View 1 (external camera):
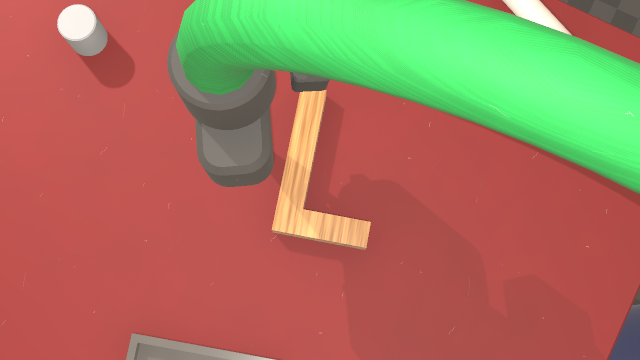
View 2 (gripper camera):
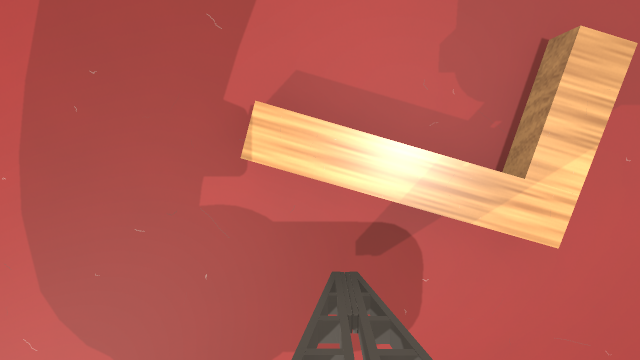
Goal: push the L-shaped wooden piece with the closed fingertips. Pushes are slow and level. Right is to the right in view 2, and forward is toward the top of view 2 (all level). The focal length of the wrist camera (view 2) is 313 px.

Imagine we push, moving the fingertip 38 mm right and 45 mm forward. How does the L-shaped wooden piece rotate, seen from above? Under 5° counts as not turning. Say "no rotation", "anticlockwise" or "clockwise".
no rotation

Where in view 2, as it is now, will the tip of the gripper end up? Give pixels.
(446, 166)

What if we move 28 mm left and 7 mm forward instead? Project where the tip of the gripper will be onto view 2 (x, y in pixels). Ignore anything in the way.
(272, 261)
